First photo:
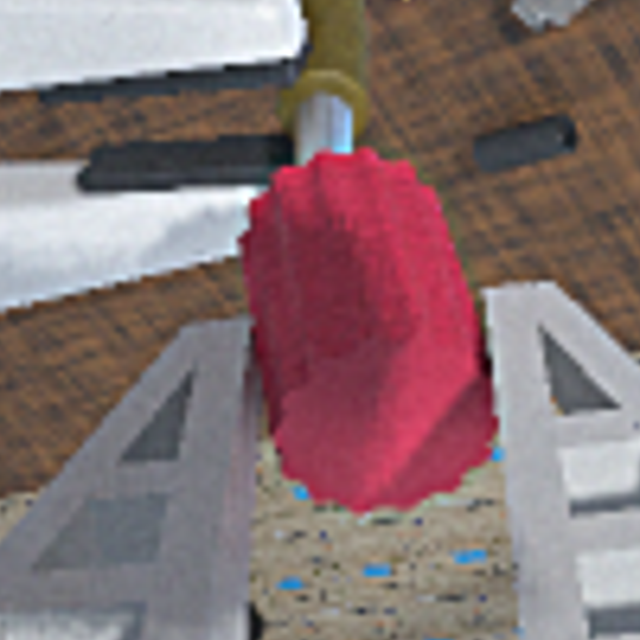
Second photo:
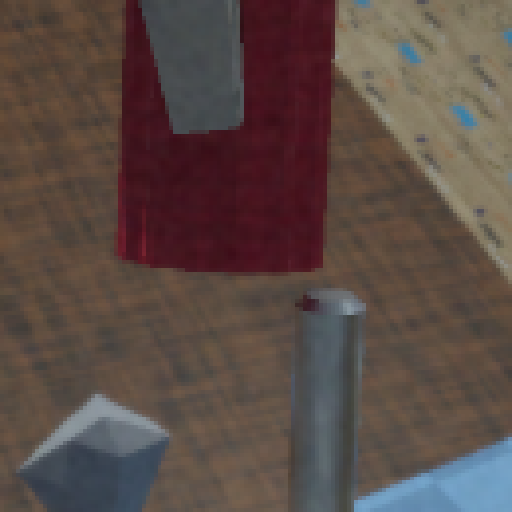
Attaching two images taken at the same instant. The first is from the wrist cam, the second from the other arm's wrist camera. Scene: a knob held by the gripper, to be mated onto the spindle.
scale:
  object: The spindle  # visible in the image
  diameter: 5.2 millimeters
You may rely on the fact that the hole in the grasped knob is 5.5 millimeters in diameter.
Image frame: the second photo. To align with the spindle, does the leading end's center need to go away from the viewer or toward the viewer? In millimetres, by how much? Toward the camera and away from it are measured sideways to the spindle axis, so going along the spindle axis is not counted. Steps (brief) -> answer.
The second photo: leading end at [219, 260], spindle at [330, 295]
The first photo: leading end at [341, 234], spindle at [322, 314]
Let g be the gap along the axis, d the offset away from the second photo's camera, and s the offset to the right in the second photo
s ≈ -8.3 mm
In the second photo it looks 2.2 mm out along the axis: 0.96 g + 0.27 d + 0.01 s = 2.2
In the first photo it looks 1.4 mm across the axis (right is positive): 0.98 d + 0.21 s = 1.4
Solving: g = 1.5 mm, d = 3.2 mm
Final answer: 3.2 mm toward
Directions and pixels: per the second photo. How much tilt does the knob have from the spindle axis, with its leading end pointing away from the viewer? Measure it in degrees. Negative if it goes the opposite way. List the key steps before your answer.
If it were straight, the knob would be seen about 76° from end-on
It's seen about 83° from end-on
Its back end leans 83 - 76 = 7° away from the viewer, so its leading end points toward the viewer
Final answer: -7
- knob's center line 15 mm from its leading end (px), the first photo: [373, 363]
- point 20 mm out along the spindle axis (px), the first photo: [321, 496]
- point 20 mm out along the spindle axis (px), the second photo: [341, 23]
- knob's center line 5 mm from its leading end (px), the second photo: [222, 193]
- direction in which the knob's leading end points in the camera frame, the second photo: [-0.04, 0.93, 0.35]
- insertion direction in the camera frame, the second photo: [-0.01, 0.88, 0.48]
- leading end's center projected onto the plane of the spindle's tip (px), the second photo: [219, 279]
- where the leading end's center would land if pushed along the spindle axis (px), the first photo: [340, 223]
